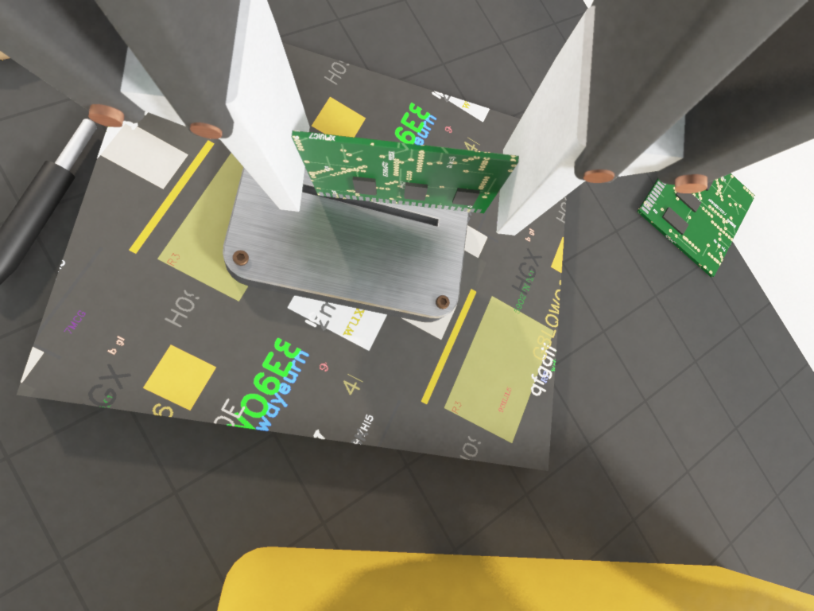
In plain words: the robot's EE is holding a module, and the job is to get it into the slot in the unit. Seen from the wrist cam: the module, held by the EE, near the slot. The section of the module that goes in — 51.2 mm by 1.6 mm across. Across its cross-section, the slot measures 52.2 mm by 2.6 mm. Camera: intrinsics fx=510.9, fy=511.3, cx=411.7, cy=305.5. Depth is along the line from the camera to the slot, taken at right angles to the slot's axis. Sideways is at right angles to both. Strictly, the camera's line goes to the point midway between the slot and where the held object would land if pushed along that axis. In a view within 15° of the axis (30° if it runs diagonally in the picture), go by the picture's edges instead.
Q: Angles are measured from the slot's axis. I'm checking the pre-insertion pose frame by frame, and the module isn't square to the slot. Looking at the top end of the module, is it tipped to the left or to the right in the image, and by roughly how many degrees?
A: To the left, about 8.8°

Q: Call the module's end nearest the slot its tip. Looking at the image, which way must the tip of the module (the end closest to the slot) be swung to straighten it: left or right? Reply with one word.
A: left

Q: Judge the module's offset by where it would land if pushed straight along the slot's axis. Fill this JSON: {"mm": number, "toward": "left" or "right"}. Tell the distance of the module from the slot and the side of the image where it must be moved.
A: {"mm": 11, "toward": "left"}

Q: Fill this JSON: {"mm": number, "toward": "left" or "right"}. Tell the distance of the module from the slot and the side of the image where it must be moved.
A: {"mm": 11, "toward": "left"}

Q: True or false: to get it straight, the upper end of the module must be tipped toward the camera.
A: False

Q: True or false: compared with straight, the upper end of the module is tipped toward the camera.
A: True

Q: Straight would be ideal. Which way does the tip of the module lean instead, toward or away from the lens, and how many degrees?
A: Away from the lens, 13.3°

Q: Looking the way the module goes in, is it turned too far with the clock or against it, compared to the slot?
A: Against it

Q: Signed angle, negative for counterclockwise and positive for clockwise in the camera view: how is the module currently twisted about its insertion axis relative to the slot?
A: -4.0°

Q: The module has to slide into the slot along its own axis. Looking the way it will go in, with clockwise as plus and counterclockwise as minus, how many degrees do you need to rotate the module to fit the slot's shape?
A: +4.0°
